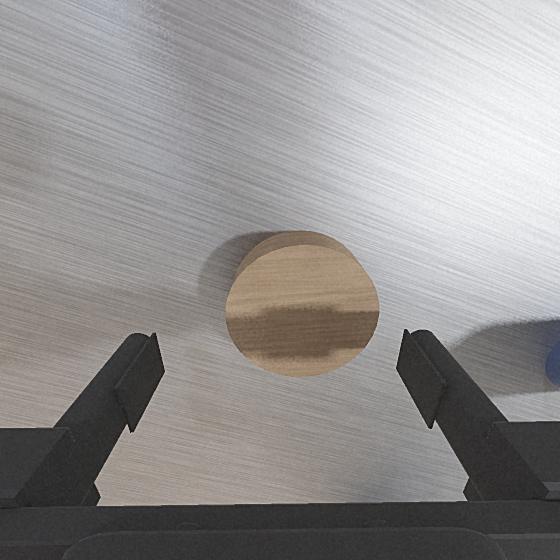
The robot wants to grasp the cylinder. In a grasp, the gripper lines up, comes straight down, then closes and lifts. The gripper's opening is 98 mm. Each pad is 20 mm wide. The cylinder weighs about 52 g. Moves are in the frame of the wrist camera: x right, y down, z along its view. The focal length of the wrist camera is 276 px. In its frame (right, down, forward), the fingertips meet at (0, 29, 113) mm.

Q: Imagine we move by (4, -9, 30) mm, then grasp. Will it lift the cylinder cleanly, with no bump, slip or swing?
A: Yes
